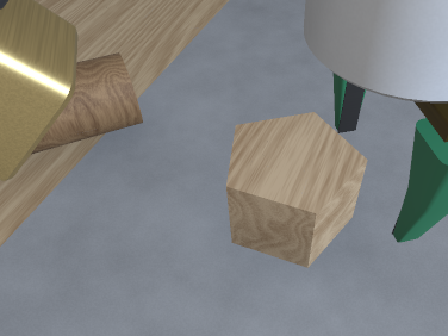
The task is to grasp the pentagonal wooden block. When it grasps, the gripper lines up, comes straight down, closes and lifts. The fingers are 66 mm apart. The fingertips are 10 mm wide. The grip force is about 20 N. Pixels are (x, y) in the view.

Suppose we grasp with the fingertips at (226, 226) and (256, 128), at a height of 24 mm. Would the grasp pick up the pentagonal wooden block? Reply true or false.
true
